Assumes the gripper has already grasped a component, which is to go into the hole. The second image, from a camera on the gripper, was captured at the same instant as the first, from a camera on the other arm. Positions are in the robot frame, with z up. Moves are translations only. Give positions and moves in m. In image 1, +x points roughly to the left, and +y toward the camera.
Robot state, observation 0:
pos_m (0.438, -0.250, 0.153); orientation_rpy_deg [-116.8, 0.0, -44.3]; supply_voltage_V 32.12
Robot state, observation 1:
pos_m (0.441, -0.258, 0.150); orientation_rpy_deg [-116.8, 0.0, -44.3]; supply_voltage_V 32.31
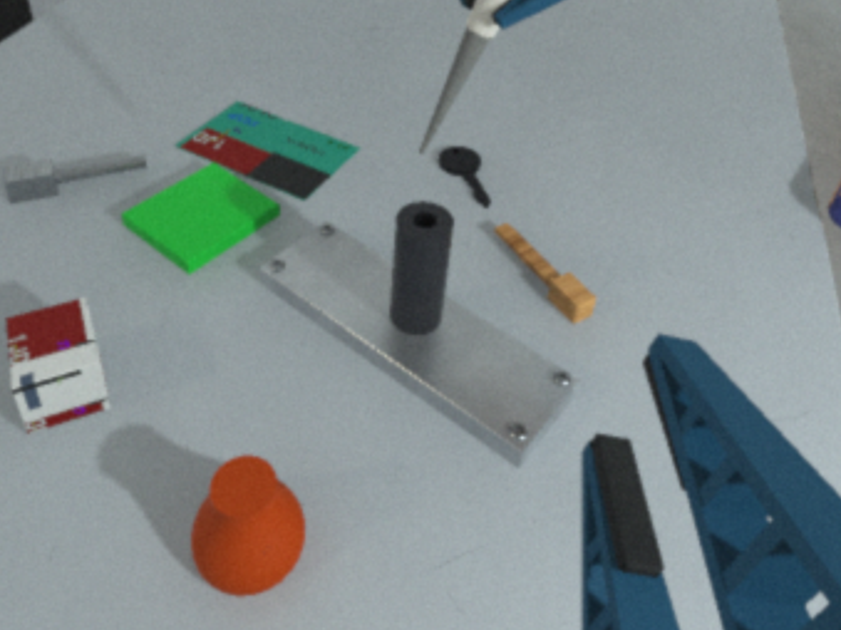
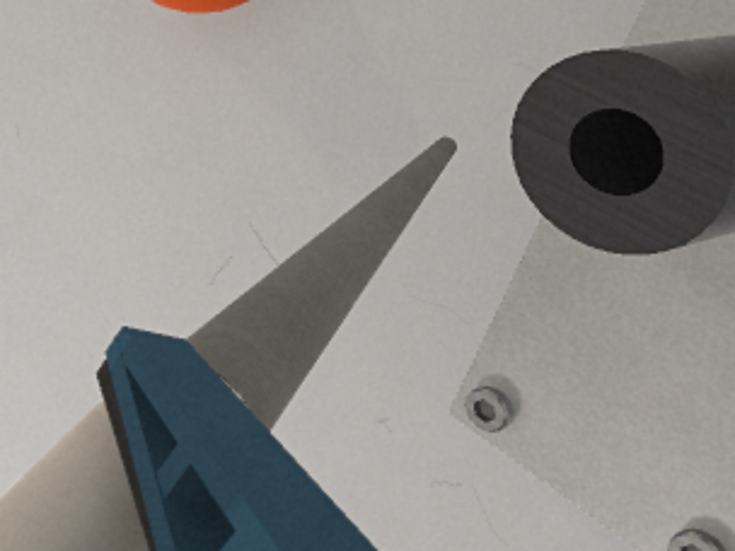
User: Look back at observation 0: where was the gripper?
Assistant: (0.438, -0.250, 0.153)
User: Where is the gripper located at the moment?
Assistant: (0.441, -0.258, 0.150)
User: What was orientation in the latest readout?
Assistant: [-116.8, 0.0, -44.3]
